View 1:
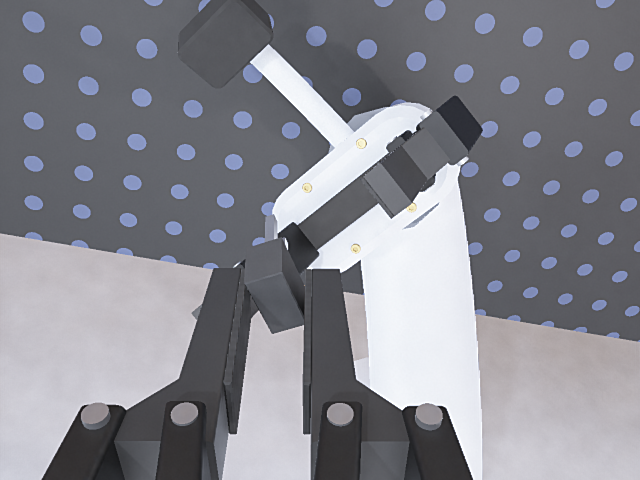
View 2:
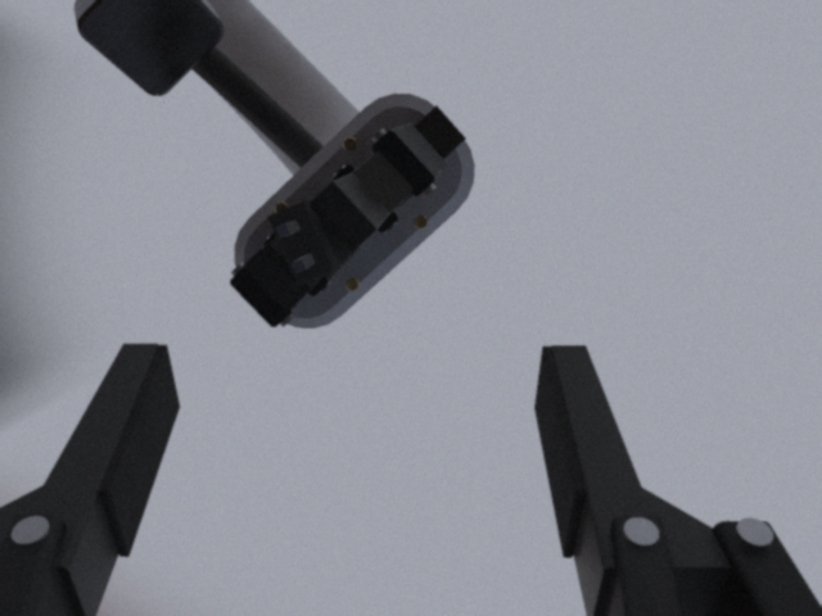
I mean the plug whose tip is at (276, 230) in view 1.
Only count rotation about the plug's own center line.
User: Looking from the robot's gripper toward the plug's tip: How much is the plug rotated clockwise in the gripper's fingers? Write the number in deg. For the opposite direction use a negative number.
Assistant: -19
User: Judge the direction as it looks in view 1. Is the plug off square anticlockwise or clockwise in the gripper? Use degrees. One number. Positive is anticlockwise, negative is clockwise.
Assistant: 19
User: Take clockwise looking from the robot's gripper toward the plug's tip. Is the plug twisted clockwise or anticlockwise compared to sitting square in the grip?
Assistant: Anticlockwise
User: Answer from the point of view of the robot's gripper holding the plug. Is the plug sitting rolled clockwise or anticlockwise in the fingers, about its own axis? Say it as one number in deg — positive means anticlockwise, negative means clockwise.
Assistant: 19
